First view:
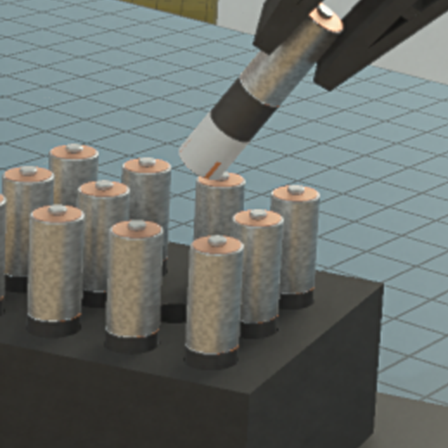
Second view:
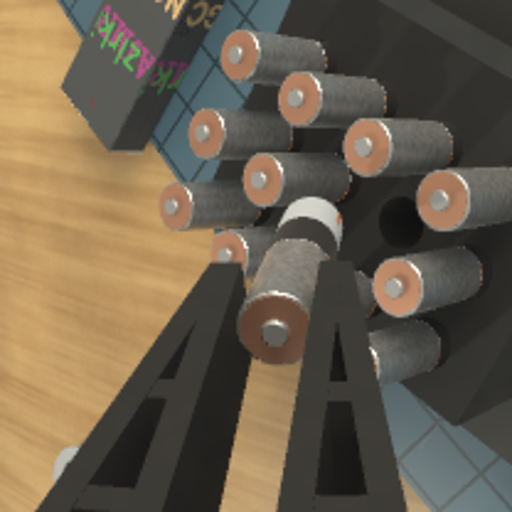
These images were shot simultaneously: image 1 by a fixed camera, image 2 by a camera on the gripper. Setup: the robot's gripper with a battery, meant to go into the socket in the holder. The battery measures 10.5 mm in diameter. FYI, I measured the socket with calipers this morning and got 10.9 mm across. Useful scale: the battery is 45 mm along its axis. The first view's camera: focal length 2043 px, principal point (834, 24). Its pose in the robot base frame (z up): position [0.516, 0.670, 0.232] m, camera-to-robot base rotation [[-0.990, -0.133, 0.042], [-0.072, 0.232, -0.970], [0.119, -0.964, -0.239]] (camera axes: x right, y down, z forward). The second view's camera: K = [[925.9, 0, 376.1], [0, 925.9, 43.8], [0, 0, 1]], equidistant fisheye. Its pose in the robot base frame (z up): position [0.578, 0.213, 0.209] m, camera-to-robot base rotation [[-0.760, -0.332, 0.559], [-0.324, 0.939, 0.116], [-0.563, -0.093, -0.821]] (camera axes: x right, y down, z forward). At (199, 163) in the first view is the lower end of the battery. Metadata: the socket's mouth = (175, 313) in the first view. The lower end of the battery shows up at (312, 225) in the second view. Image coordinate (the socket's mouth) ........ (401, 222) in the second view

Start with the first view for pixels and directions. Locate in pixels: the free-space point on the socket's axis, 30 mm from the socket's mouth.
(181, 181)
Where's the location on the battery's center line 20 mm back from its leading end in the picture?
(254, 96)
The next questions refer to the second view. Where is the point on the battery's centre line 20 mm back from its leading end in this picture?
(298, 266)
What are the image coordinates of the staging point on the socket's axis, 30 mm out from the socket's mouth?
(309, 233)
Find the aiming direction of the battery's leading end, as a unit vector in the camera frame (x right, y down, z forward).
[0.04, -0.12, 0.99]
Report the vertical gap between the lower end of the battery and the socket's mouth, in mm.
33.5
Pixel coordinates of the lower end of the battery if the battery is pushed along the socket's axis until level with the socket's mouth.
(415, 214)
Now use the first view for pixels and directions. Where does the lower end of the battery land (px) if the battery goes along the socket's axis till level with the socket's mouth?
(192, 309)
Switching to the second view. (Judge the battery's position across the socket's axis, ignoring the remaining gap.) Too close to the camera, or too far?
Too close.
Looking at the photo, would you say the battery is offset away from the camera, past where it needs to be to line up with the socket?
No
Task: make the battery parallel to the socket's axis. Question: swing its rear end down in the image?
no
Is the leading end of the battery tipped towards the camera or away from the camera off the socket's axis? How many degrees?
30° away
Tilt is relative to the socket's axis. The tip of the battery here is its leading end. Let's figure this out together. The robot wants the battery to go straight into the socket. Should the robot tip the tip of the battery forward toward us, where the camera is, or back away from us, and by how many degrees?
Forward toward us, 30 degrees.
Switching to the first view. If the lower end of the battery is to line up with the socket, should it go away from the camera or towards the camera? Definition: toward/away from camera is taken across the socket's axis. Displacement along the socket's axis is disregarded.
towards
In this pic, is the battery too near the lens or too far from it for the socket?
Too far
